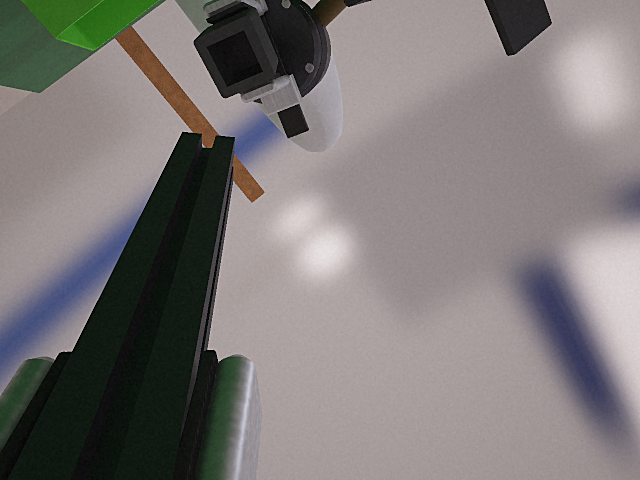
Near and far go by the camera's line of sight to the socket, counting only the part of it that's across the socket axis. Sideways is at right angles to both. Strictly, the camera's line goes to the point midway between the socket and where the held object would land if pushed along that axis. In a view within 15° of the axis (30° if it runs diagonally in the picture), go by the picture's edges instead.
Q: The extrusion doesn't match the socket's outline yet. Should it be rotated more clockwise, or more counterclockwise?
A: It should be rotated more counterclockwise.

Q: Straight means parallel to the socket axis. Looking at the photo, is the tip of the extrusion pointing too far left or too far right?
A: It's pointing too far left.

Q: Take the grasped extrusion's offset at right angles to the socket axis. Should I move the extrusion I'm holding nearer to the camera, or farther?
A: I should move it nearer.

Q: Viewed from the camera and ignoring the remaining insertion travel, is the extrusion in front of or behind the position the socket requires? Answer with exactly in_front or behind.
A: behind

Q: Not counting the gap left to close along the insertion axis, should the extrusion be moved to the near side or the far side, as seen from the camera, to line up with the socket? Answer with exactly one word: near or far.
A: near

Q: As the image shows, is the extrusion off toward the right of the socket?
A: Yes

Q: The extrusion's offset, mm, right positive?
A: 7 mm

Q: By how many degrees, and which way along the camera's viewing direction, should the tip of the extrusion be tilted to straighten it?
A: 5° toward the camera

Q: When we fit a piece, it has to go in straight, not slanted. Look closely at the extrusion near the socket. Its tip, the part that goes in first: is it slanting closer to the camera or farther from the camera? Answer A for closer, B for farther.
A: B

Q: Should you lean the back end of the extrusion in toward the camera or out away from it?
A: away

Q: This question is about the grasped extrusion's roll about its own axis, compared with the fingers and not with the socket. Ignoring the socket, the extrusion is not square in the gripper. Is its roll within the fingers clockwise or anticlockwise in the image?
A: Clockwise

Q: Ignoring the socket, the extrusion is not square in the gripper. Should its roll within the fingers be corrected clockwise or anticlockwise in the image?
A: Anticlockwise

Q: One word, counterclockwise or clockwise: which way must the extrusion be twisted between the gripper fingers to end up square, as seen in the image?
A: counterclockwise
